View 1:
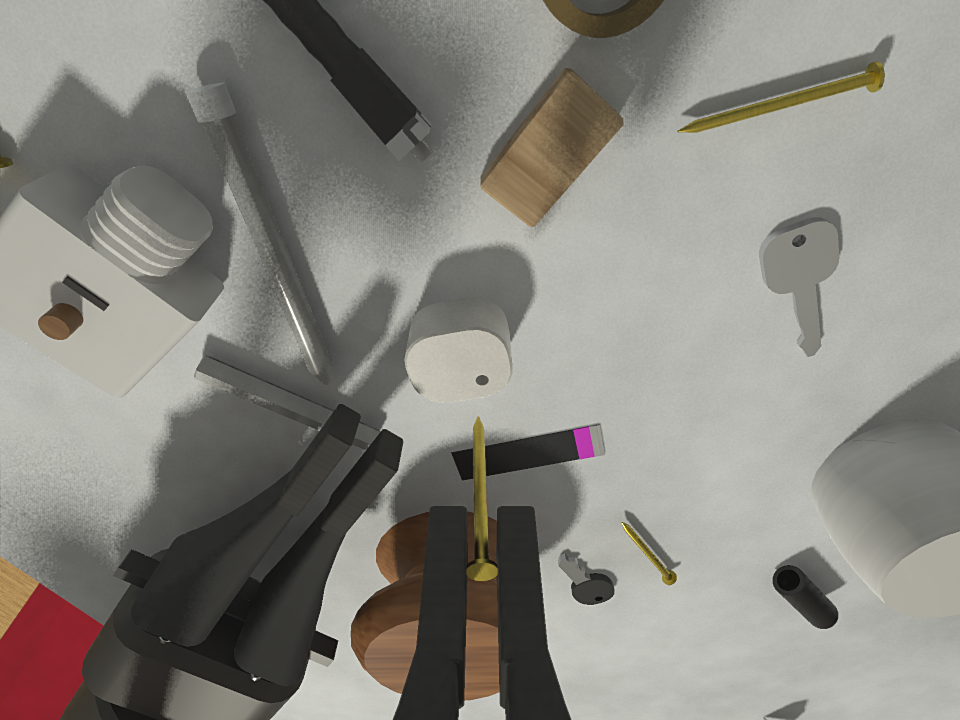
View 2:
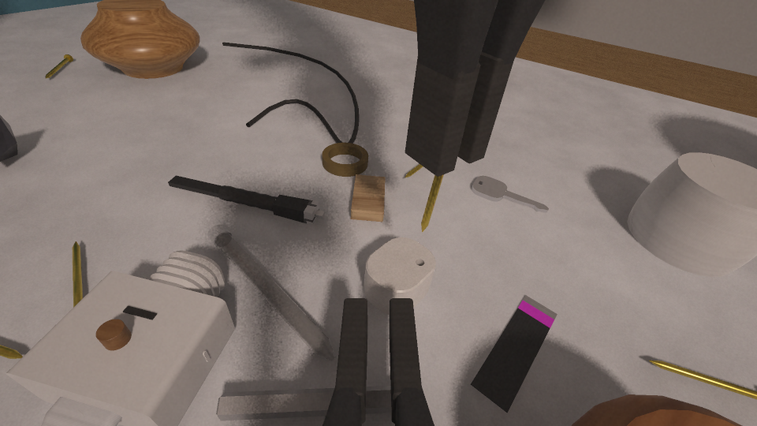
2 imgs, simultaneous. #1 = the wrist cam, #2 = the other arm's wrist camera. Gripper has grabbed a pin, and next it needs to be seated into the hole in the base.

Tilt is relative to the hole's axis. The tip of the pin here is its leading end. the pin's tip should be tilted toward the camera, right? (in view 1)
no
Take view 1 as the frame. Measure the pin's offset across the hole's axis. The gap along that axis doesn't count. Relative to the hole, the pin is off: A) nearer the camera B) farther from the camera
A
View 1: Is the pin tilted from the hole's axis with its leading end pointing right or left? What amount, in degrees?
Left, 1 deg
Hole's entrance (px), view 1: [482, 380]
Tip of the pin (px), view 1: [478, 416]
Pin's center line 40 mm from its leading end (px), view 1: [481, 536]
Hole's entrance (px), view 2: [420, 262]
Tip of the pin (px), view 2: [422, 231]
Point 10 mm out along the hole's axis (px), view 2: [423, 247]
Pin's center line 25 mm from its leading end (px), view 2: [435, 186]
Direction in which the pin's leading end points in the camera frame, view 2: [-0.12, 0.72, 0.68]
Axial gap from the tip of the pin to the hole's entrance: 19 mm
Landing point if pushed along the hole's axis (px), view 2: [415, 261]
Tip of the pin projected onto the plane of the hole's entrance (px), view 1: [478, 376]
